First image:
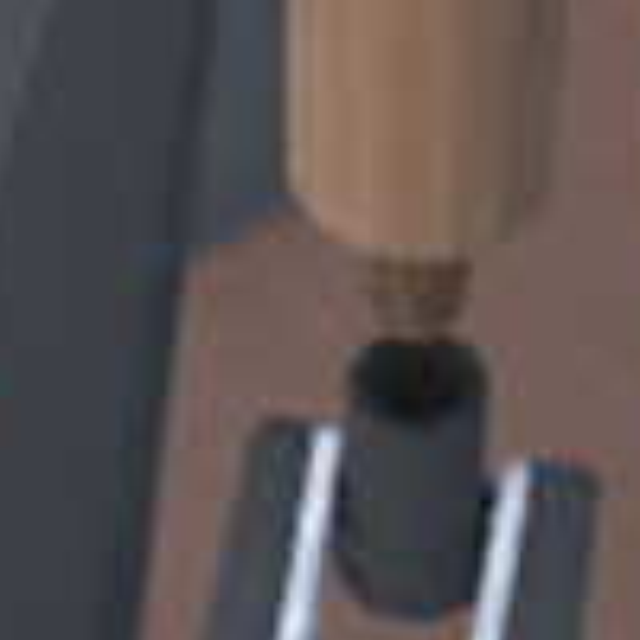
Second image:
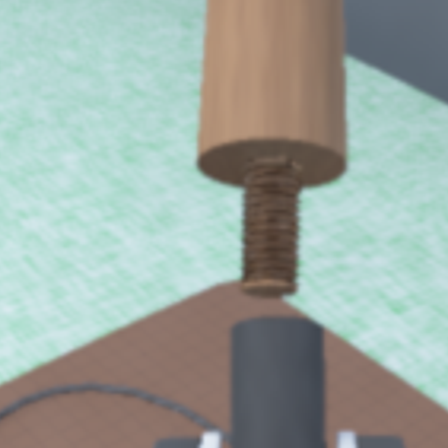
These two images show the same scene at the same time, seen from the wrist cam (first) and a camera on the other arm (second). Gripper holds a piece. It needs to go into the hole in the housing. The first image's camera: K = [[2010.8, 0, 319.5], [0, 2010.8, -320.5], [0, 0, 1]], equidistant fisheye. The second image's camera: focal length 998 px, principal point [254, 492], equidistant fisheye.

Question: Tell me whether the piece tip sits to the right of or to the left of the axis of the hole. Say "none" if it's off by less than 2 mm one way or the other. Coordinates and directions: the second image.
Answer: none
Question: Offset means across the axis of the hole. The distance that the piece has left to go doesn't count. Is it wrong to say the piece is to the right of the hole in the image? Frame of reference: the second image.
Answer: Yes
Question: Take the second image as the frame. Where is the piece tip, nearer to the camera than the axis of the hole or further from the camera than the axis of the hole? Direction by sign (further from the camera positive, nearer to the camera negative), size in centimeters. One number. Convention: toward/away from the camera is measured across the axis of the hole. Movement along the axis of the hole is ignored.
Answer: 0.40
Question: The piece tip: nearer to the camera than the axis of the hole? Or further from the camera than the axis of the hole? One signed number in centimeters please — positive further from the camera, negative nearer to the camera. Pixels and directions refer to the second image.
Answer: 0.40
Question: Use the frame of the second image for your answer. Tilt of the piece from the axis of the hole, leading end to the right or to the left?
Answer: left
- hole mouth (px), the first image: [416, 381]
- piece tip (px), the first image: [416, 301]
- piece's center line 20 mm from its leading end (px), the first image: [423, 133]
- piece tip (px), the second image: [269, 291]
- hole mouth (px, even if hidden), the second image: [277, 325]
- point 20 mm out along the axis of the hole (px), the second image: [274, 175]
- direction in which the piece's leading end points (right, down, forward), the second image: [-0.02, 1.00, -0.04]
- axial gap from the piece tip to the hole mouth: 0.54 cm
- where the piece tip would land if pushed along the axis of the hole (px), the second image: [270, 332]
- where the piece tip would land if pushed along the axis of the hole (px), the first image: [416, 342]
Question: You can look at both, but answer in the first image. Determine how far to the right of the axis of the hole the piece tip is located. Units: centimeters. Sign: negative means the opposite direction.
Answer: 0.00
